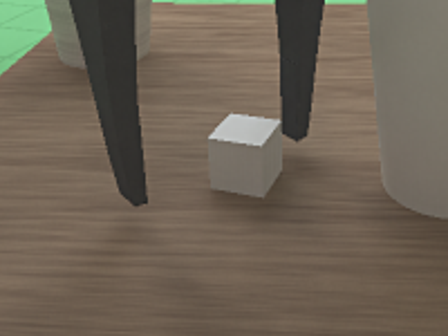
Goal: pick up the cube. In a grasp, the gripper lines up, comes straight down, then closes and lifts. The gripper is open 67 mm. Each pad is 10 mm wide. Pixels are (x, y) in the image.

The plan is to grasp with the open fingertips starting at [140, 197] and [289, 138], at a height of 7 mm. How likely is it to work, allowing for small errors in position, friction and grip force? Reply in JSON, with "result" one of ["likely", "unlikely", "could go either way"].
{"result": "could go either way"}
